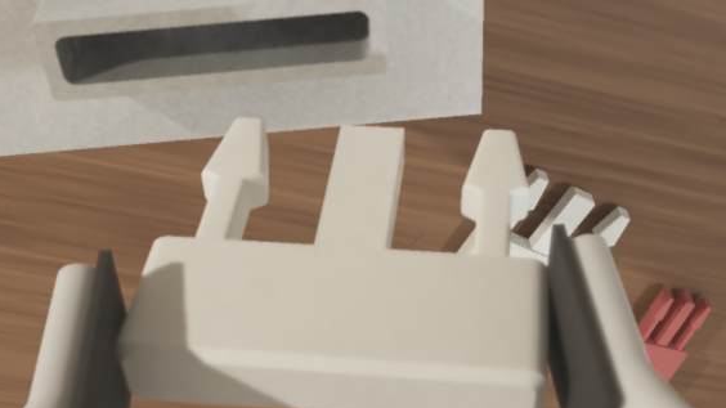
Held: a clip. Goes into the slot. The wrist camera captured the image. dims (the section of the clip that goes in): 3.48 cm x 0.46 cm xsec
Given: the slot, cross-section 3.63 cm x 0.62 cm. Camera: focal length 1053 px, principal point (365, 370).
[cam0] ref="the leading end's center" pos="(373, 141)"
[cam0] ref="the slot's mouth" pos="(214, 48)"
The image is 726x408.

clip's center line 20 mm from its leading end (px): (350, 262)
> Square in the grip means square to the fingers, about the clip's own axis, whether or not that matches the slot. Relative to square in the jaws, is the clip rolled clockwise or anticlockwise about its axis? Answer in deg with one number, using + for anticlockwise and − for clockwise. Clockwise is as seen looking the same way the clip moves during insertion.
0
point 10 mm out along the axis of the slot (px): (211, 92)
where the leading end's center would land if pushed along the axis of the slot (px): (366, 85)
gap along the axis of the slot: 12.3 mm
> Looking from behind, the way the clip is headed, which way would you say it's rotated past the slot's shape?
Clockwise.
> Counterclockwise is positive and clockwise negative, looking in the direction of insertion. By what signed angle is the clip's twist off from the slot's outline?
-2°
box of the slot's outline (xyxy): [51, 9, 372, 86]
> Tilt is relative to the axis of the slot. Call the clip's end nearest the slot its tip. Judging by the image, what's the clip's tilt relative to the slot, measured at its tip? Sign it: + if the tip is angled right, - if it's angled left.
10°
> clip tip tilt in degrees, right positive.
10
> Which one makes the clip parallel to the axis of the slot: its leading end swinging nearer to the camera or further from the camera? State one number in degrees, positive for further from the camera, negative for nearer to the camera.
5
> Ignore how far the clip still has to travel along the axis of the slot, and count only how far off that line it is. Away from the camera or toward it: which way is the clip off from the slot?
away
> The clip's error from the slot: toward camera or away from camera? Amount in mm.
Away from camera, 5.0 mm.
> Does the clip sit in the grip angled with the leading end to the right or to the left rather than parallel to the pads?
right
